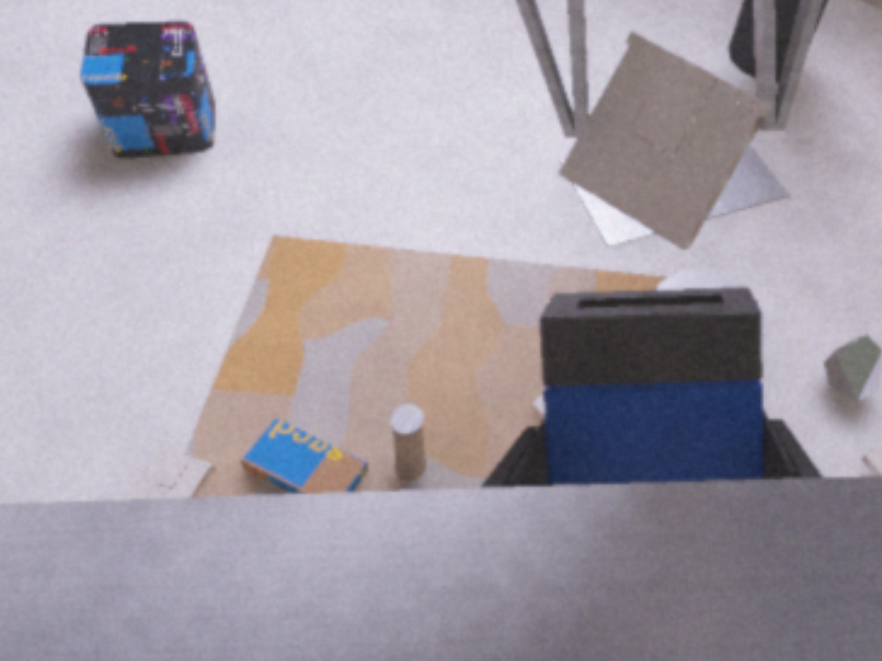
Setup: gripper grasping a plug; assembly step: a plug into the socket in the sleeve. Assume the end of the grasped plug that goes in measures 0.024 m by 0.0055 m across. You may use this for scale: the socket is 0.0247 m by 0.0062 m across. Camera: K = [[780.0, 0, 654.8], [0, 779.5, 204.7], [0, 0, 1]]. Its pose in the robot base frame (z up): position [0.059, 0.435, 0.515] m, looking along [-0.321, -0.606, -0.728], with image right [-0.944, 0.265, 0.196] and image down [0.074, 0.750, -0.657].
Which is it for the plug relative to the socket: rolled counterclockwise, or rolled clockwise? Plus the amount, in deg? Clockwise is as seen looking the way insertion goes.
16.3° clockwise
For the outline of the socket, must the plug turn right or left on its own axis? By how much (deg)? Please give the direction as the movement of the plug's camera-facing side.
16.3° right
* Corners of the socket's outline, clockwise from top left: (580, 299), (721, 294), (724, 303), (576, 308)
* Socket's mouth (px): (650, 301)
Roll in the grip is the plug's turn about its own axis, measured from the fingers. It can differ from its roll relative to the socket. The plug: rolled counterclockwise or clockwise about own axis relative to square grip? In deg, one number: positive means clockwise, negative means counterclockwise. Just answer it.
15.5
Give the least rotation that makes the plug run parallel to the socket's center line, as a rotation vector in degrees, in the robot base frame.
[8, 23, 21]
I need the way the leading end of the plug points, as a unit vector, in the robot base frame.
[0.51, 0.48, -0.72]
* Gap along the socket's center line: 16 mm
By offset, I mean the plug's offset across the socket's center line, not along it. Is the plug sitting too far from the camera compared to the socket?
No
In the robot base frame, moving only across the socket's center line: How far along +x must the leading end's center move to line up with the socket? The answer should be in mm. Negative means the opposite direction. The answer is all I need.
-5
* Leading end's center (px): (622, 212)
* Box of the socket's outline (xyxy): [576, 294, 724, 308]
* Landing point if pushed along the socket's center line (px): (626, 309)
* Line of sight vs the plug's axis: 84.5°
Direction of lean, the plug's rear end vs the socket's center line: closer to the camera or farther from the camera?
Farther
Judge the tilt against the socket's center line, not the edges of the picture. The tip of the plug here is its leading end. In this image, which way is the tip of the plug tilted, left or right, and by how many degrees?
Left, 31.7 degrees
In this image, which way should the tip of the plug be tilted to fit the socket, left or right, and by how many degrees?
Right, 31.7 degrees
